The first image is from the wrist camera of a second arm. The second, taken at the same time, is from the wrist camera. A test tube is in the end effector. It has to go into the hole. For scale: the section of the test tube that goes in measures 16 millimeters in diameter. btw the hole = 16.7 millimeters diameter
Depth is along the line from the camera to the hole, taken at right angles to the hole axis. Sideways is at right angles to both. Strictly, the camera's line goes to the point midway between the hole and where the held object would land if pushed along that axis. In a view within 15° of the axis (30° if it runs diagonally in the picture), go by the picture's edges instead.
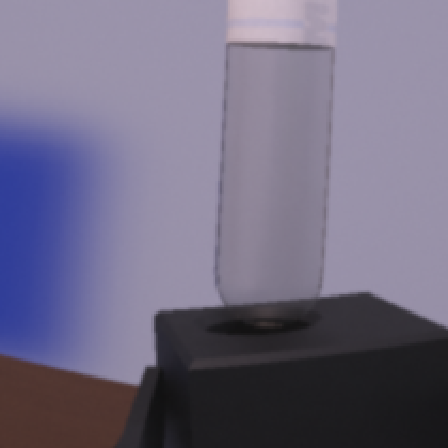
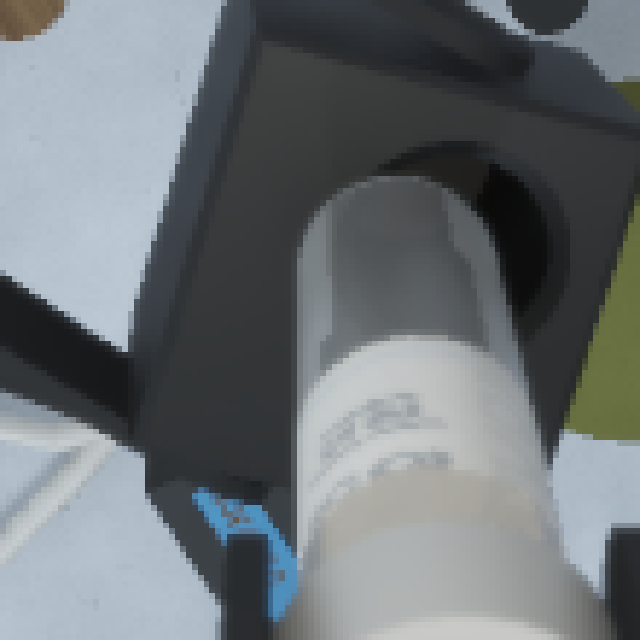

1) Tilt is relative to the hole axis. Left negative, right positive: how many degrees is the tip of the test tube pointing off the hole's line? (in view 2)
5°

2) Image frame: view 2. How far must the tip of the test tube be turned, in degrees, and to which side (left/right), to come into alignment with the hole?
5 degrees, left

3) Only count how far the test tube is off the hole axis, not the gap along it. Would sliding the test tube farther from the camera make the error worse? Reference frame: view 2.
No

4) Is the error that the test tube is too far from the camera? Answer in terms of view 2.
No

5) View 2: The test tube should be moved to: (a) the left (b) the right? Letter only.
b

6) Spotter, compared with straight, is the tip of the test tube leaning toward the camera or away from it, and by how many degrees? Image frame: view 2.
Toward the camera, 2°

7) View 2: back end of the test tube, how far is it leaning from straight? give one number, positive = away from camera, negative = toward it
+2°

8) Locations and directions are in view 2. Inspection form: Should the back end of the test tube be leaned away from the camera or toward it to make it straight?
The back end should be leaned 2° toward the camera.
